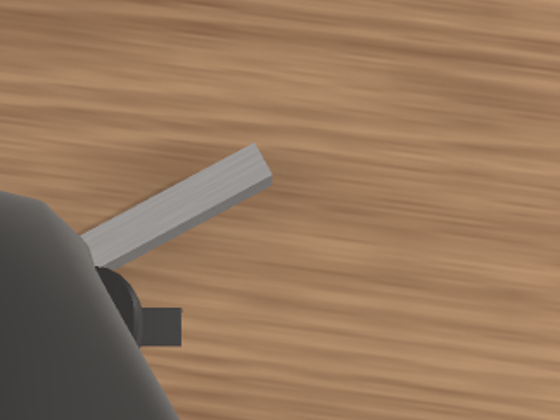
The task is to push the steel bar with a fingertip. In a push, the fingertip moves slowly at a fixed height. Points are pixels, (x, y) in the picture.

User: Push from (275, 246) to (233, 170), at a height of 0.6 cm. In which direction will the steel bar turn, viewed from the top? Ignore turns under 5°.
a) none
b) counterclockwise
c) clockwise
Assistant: b
